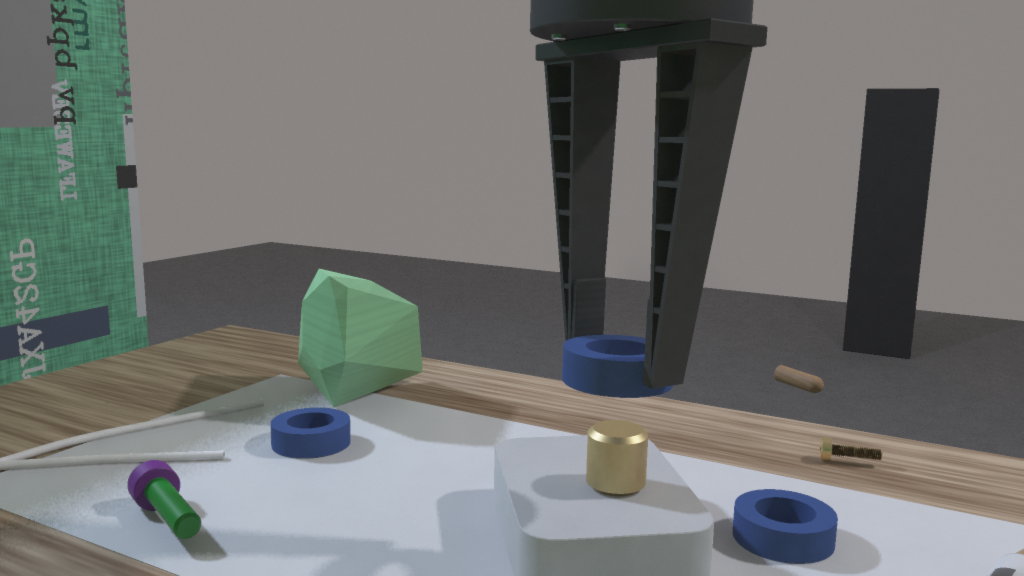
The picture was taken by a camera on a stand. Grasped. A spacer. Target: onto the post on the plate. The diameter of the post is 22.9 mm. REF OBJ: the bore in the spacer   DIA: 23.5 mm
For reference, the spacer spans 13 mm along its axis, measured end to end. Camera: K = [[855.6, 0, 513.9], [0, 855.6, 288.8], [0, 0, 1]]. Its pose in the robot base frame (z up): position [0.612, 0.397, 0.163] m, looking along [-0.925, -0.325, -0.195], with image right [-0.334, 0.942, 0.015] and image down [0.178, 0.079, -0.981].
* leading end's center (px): [617, 381]
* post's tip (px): [618, 428]
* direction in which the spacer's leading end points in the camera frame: [-0.03, 0.99, 0.17]
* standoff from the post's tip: 24.1 mm
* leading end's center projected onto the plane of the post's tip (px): [614, 446]
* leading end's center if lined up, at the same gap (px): [620, 367]

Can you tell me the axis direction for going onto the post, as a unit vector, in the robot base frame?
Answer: [0.00, 0.00, -1.00]

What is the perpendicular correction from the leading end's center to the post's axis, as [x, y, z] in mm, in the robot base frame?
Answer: [-18.6, -3.0, 0.0]

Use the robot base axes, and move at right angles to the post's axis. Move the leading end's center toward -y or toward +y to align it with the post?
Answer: -y

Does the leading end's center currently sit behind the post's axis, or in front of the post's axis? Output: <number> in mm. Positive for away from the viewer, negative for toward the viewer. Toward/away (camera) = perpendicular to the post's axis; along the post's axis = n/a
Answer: -18.8

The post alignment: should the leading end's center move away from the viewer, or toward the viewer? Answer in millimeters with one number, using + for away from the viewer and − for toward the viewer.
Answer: 18.8
